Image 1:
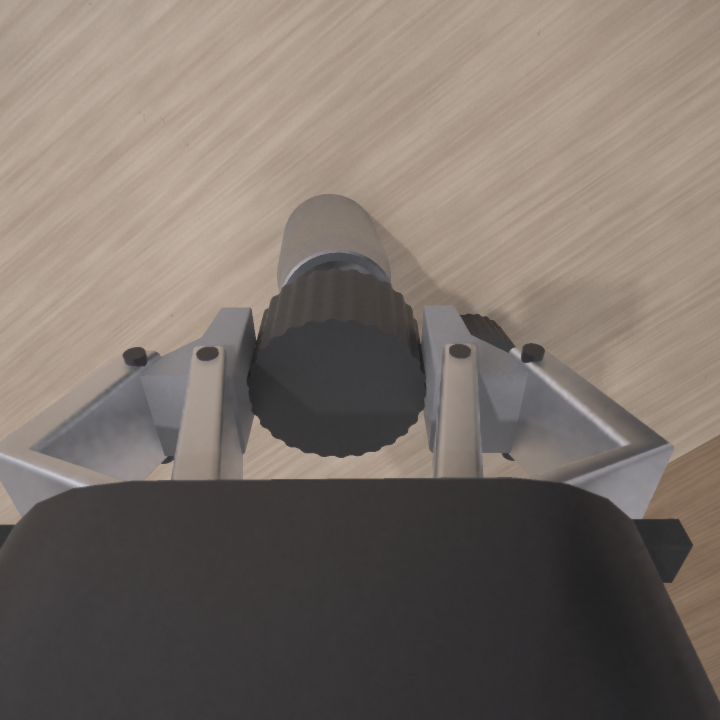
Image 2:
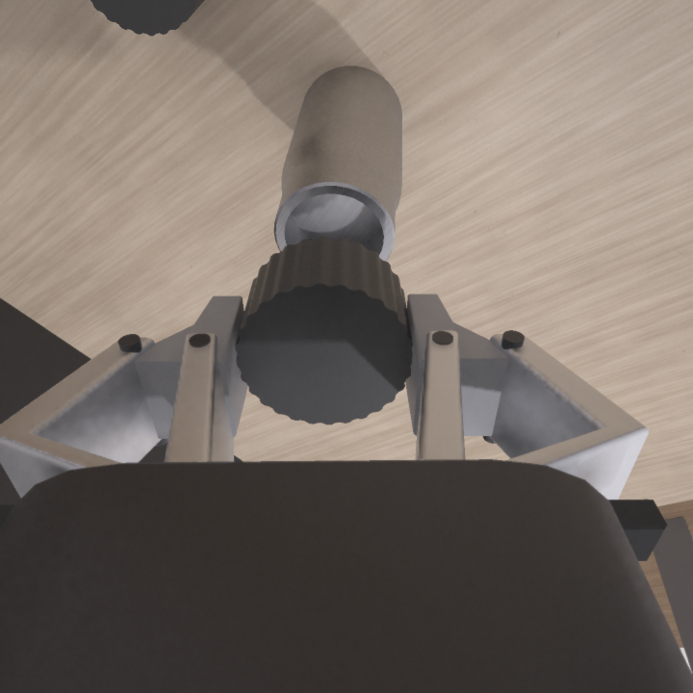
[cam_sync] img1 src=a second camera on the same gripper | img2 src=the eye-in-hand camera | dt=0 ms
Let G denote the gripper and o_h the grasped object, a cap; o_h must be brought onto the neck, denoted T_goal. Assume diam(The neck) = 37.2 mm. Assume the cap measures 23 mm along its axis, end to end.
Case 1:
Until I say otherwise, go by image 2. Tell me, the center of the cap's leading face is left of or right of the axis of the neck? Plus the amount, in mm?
Right, 1.0 mm
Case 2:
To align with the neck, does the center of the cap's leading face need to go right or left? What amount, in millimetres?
Left, 1.0 mm
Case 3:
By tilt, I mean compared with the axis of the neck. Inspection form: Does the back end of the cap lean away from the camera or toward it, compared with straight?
The back end leans 11° toward the camera.
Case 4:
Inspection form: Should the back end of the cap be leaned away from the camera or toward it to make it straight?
The back end should be leaned 11° away from the camera.
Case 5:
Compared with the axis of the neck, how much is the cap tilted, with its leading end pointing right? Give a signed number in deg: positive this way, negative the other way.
-3
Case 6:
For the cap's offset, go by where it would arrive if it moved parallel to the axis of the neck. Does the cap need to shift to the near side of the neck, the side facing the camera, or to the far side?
near
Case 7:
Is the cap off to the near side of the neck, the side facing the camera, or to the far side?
far
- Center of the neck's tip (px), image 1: (337, 307)
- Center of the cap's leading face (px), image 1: (339, 339)
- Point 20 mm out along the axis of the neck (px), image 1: (340, 333)
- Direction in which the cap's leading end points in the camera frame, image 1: [0.00, -0.60, 0.80]
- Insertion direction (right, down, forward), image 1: [-0.08, -0.44, 0.89]
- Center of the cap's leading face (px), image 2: (327, 308)
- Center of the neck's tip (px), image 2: (334, 238)
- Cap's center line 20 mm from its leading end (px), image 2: (325, 353)
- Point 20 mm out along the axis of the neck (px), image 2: (327, 280)
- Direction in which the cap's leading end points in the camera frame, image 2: [0.00, -0.60, 0.80]
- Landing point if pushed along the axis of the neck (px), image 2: (336, 244)
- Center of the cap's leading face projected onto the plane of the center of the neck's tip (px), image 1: (335, 301)
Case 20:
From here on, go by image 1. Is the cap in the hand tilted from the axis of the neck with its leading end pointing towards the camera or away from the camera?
Towards
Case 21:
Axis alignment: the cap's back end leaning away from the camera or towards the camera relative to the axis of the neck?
Away
